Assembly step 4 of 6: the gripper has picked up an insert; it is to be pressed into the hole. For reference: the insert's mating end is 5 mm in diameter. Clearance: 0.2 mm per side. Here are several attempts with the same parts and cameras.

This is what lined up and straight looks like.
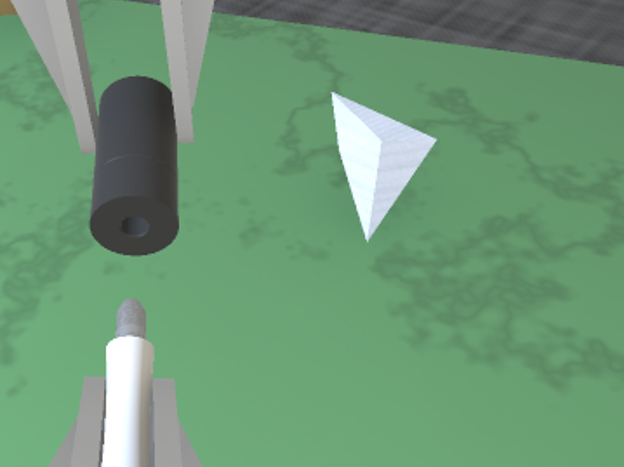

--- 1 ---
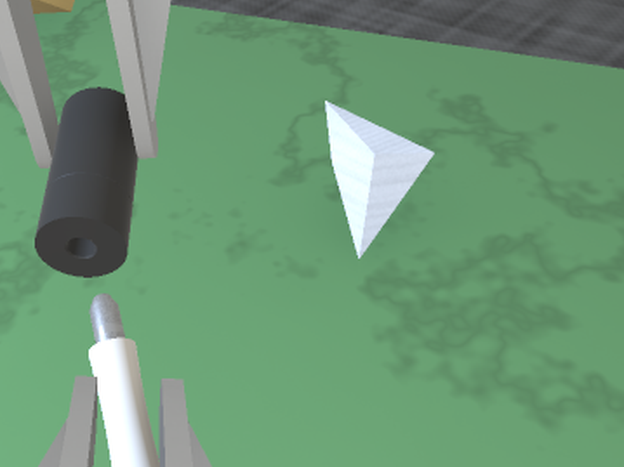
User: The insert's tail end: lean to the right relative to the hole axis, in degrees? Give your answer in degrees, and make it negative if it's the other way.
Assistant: +17
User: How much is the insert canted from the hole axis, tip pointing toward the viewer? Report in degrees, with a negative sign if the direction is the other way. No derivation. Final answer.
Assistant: +7
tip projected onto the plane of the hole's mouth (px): (108, 249)
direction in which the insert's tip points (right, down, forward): [-0.20, -0.83, 0.52]

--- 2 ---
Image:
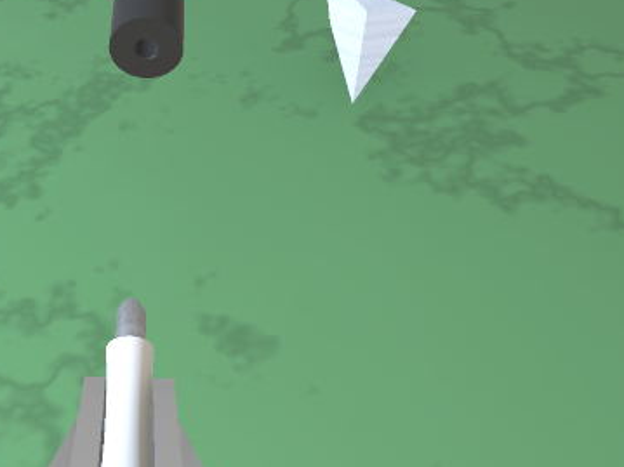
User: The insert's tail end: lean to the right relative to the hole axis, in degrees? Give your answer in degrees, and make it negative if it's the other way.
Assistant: +1
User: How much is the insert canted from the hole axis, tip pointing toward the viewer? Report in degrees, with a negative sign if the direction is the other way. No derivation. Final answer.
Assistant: -3
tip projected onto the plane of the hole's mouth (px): (146, 56)
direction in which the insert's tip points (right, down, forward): [0.02, -0.75, 0.66]

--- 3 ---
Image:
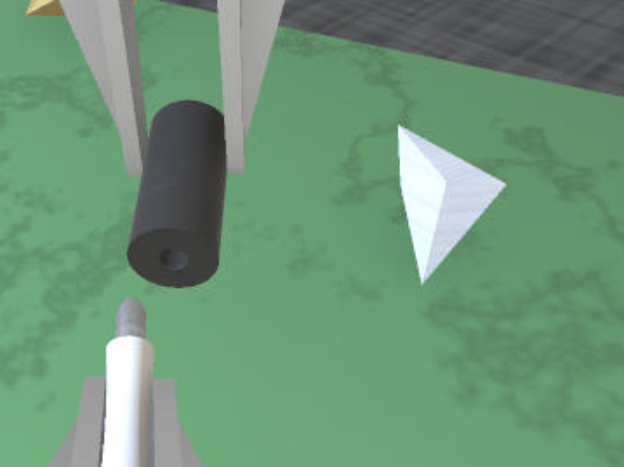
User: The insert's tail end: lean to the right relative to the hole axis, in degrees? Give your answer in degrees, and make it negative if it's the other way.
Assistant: +6
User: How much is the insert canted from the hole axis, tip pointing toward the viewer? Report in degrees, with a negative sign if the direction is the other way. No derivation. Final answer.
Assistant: -1
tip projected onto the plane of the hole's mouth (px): (140, 255)
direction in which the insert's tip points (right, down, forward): [0.02, -0.75, 0.66]

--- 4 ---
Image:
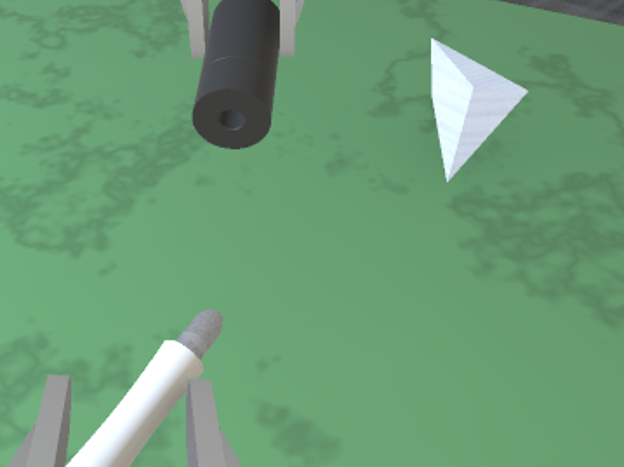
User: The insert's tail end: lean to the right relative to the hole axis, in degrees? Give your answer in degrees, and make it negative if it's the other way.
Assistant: -26
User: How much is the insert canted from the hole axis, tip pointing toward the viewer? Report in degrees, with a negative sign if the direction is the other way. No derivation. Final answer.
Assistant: +6
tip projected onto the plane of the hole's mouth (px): (245, 113)
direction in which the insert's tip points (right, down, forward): [0.59, -0.67, 0.45]

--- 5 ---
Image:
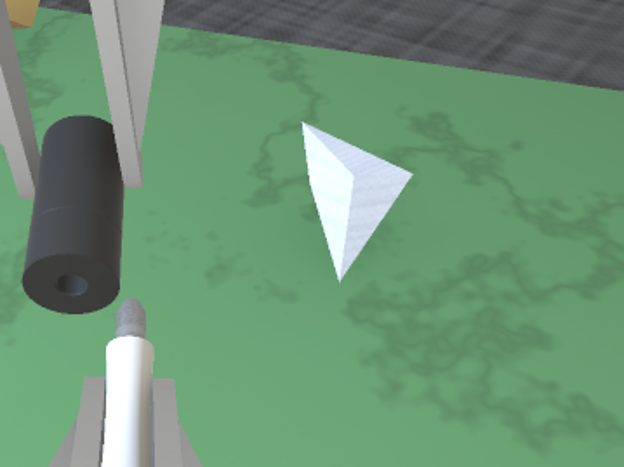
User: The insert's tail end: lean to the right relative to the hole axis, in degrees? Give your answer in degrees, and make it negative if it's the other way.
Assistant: 0
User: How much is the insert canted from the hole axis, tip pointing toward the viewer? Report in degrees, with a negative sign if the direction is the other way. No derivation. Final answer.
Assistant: 0
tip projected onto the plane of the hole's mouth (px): (131, 296)
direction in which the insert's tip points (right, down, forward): [0.02, -0.75, 0.66]

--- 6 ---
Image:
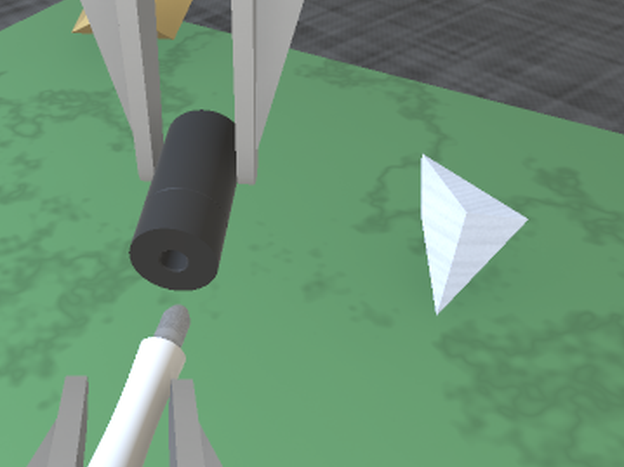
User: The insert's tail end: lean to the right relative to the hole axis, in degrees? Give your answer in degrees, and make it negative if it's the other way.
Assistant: -7
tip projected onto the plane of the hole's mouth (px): (192, 261)
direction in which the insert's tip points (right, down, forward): [0.33, -0.68, 0.66]

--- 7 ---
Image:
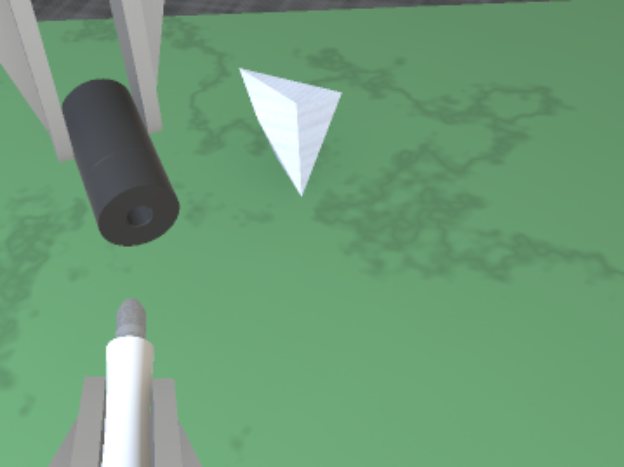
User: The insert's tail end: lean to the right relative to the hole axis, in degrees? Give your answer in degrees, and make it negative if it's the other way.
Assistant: -17
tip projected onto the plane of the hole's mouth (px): (98, 209)
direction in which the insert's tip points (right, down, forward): [0.02, -0.75, 0.66]
